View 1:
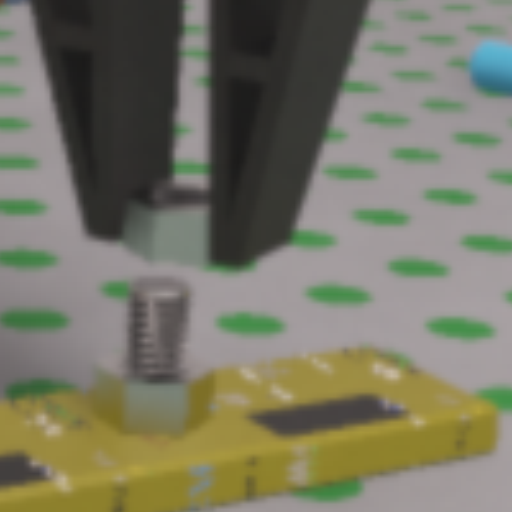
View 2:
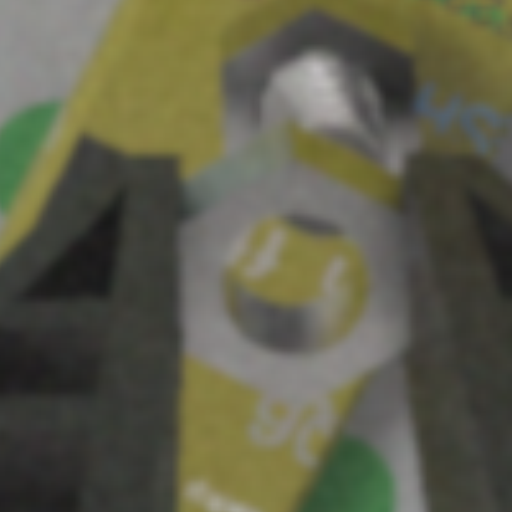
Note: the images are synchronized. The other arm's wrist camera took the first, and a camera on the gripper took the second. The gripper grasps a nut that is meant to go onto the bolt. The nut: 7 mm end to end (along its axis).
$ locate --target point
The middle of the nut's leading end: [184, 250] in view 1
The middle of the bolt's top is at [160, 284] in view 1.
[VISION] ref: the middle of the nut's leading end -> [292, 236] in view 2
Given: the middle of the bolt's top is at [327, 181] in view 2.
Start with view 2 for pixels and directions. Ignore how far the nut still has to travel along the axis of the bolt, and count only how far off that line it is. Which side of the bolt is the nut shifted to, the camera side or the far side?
The far side, 1.3 mm.

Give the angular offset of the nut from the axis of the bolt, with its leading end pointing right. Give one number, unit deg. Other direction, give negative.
0
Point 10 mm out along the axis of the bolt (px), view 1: [164, 204]
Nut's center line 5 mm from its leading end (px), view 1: [185, 211]
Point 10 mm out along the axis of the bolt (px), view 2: [334, 256]
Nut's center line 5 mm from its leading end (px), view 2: [294, 272]
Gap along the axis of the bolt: 0.44 cm
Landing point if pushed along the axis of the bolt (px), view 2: [290, 204]
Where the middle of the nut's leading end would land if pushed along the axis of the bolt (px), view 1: [182, 285]
